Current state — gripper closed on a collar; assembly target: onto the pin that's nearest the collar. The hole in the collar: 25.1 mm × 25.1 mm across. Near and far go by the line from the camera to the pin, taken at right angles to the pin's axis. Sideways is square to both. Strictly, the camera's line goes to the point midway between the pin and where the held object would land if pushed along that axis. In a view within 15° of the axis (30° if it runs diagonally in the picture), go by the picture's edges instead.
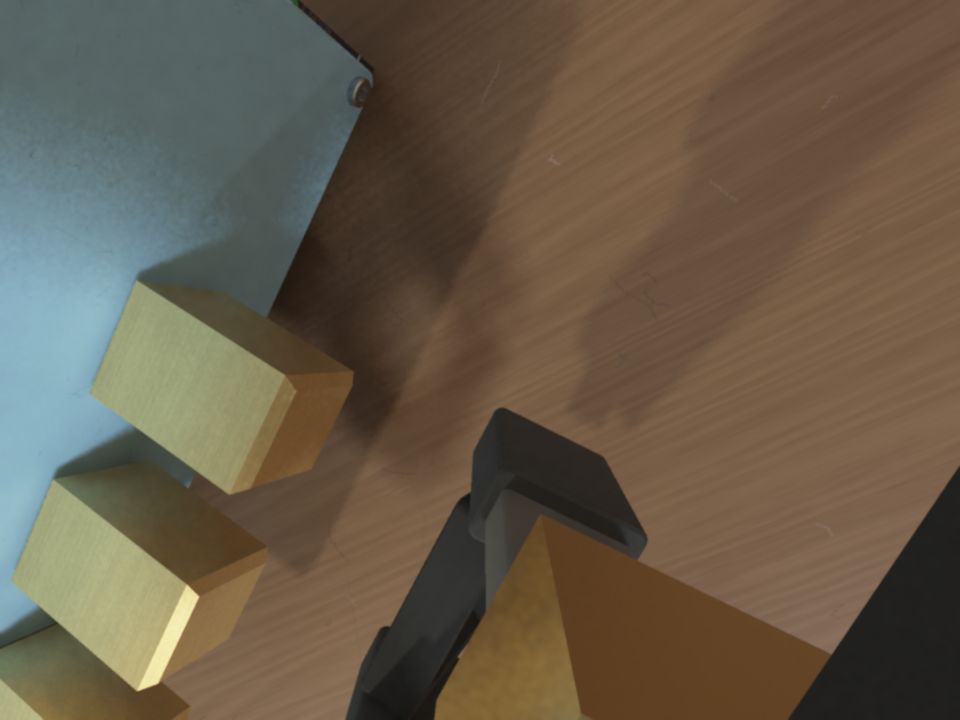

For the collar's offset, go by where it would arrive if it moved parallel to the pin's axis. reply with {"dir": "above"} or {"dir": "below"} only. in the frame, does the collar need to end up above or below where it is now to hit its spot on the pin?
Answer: {"dir": "above"}
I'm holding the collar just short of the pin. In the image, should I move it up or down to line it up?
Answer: up
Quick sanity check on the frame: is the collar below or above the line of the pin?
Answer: Below
